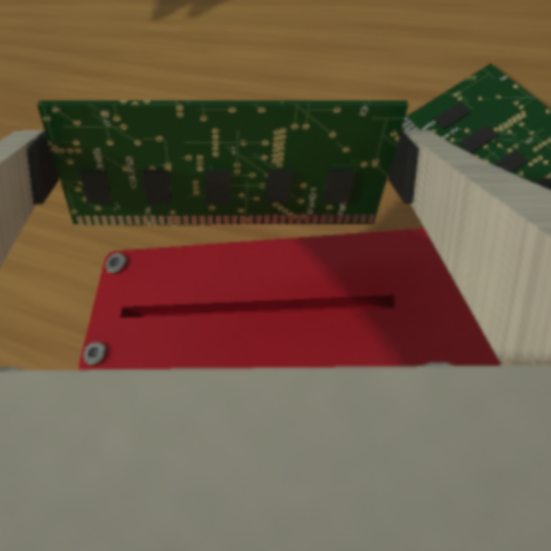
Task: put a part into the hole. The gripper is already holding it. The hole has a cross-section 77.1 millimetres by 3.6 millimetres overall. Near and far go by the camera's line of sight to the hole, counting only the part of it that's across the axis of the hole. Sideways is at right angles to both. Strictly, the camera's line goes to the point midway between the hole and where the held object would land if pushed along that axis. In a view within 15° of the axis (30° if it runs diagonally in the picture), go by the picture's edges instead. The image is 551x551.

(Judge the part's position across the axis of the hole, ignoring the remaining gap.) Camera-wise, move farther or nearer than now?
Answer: Nearer
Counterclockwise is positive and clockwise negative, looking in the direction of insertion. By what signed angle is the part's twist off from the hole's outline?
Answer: +8°
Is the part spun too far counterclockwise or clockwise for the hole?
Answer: Counterclockwise
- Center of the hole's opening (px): (248, 307)
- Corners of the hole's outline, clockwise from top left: (122, 306), (394, 294), (395, 307), (119, 318)
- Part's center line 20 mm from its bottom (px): (224, 169)
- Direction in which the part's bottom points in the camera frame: [-0.02, 0.61, 0.79]
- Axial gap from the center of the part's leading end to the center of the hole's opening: 23 mm
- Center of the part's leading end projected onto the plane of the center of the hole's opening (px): (251, 267)
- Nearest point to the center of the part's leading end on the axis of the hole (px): (219, 265)
